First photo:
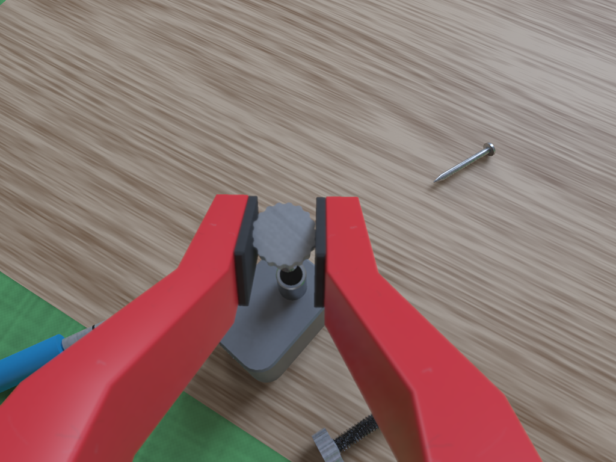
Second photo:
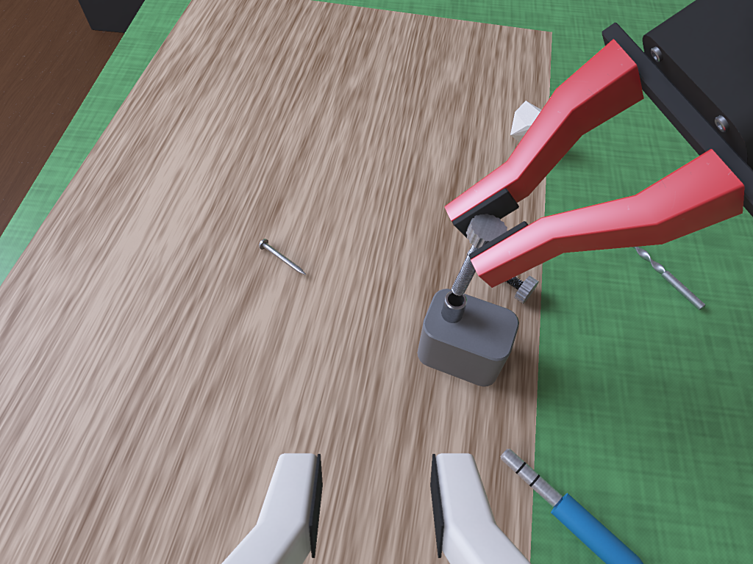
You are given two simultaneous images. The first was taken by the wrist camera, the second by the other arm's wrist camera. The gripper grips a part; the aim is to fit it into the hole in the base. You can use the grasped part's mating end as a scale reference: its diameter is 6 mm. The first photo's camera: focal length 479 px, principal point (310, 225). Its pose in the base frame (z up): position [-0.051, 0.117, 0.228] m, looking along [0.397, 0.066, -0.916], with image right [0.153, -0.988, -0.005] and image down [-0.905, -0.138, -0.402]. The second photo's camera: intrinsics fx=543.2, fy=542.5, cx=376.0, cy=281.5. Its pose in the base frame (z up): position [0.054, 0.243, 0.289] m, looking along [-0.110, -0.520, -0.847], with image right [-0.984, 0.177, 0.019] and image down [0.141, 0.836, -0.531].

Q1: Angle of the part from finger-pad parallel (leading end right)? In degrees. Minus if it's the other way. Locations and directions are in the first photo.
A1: -2.0
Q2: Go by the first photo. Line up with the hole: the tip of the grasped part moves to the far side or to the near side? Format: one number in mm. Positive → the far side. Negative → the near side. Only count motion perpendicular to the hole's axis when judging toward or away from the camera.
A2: -0.8
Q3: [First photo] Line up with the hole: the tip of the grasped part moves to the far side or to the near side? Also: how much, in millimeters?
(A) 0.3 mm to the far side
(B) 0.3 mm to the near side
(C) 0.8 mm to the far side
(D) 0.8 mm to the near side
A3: D
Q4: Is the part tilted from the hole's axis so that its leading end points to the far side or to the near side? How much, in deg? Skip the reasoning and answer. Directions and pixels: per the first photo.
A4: far side, 10.2 degrees
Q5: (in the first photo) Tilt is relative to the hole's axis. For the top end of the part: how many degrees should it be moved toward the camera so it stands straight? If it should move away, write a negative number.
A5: -10.2°
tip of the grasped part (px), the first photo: (287, 262)
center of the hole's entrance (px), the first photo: (291, 274)
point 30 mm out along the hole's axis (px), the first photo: (286, 238)
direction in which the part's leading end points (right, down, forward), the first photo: [-0.03, 0.24, 0.97]
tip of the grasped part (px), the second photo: (458, 290)
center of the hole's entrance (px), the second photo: (456, 299)
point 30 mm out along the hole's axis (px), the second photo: (466, 261)
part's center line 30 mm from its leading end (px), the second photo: (481, 244)
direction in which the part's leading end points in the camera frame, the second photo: [-0.17, 0.59, 0.79]
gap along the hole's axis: 9.1 mm
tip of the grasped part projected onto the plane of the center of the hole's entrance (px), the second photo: (455, 301)
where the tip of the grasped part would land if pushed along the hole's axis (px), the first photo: (289, 272)
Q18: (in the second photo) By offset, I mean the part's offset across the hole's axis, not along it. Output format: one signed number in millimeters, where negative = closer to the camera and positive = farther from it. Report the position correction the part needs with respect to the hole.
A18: 0.9
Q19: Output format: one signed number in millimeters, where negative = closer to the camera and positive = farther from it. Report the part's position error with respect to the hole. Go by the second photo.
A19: -0.9
